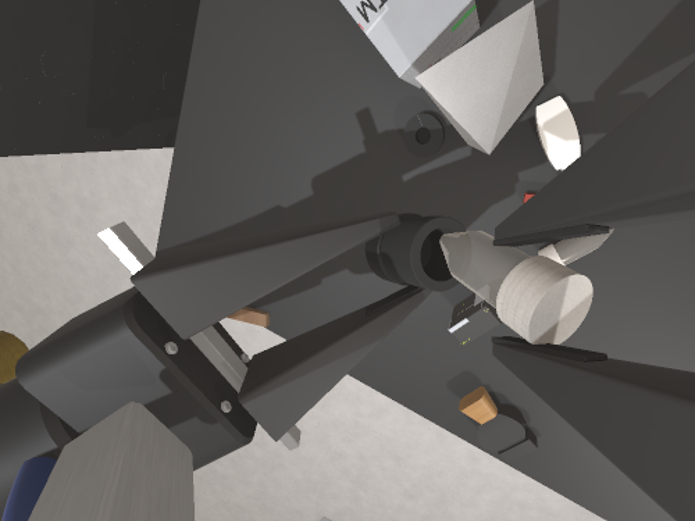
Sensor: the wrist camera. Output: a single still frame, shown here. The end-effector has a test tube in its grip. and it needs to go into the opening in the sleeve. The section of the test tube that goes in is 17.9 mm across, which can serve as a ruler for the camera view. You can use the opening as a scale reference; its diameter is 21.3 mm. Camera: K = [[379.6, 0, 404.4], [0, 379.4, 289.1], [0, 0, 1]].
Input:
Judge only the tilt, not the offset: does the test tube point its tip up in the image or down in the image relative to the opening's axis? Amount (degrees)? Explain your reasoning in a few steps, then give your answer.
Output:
Tip at [445, 239]
50 mm back along its center line: [548, 304]
If it were straight, that would be at [562, 249]
The difference has a component of 56.8 px down in the image
At about 3.93 px/mm, that's 56.8 / 3.93 = 14.5 mm
Its back end leans asin(14.5 / 50) = 17° that way, so its tip points up in the image
Final answer: 17° up
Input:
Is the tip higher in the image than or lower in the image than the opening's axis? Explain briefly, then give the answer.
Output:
Tip at [445, 239], opening at [443, 254]
Gap along the axis ≈ 9.4 mm
Pushed straight in, it lands at [430, 238]
Its miss has a component of 14.5 px up in the image
Scale that way ≈ 2.59 px/mm
Offset = 14.5 / 2.59 = 5.6 mm
Final answer: higher
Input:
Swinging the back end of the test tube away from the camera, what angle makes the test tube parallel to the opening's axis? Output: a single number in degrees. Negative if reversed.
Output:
-1
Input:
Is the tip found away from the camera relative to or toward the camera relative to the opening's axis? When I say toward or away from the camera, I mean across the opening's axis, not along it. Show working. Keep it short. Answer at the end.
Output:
Tip at [445, 239], opening at [443, 254]
Gap along the axis ≈ 9.4 mm
Pushed straight in, it lands at [430, 238]
Its miss has a component of 14.5 px toward the camera
Scale that way ≈ 2.11 px/mm
Offset = 14.5 / 2.11 = 6.9 mm
Final answer: toward
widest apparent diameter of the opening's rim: 54 px
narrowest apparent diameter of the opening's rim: 44 px
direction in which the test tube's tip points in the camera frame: [-0.46, -0.44, 0.77]
